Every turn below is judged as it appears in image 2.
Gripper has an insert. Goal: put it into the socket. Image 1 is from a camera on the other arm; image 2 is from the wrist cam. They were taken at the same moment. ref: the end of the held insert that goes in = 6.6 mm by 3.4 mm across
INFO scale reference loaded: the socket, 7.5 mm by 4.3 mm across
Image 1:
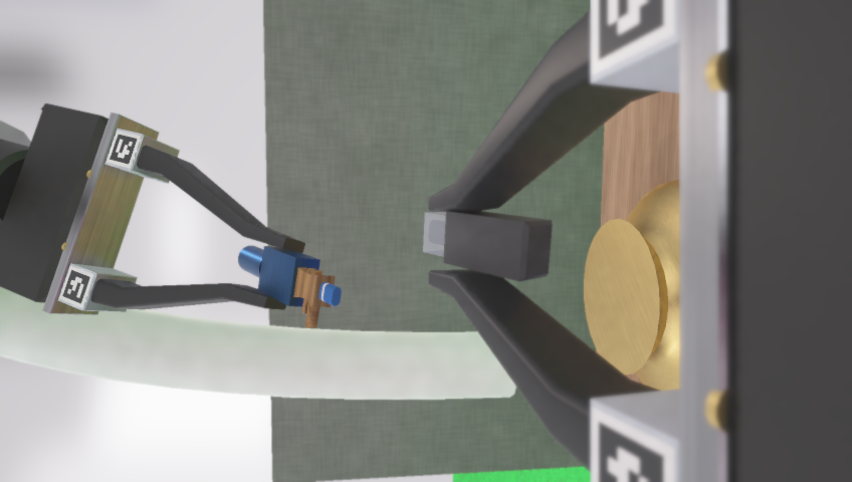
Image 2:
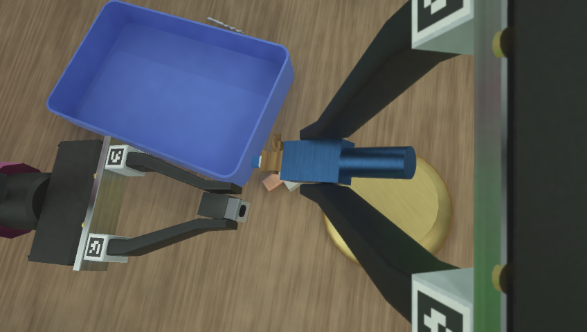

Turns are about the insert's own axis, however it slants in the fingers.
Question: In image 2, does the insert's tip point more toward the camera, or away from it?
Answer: away
